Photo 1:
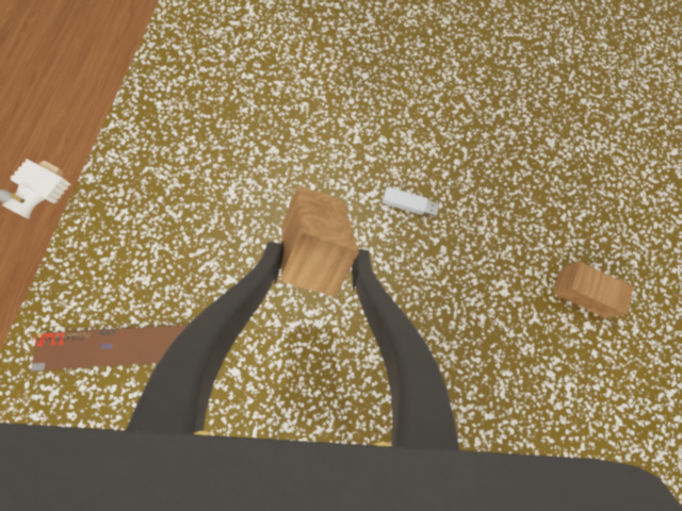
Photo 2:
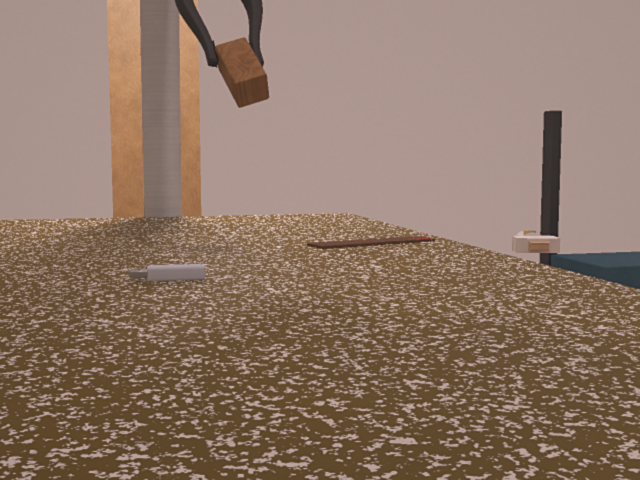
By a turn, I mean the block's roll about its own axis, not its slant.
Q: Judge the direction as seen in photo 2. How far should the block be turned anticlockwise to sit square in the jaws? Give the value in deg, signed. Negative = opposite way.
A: -19
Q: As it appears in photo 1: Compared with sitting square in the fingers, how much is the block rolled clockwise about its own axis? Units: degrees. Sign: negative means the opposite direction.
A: 19
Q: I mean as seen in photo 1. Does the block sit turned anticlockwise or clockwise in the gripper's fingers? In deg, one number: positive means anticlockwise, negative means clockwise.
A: -19
